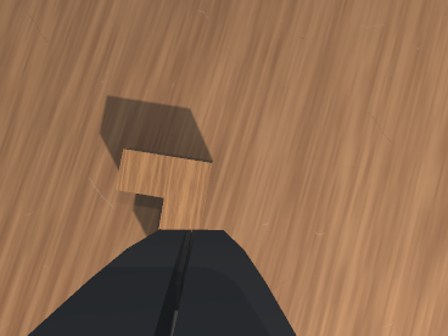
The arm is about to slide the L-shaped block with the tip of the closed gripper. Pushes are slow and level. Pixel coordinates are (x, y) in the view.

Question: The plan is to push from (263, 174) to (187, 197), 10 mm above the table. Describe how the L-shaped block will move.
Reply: It slides along with almost no turn.

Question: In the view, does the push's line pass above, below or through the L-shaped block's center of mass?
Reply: Through it

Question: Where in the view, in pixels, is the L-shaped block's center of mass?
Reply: (173, 200)

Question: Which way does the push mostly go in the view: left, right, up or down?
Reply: left
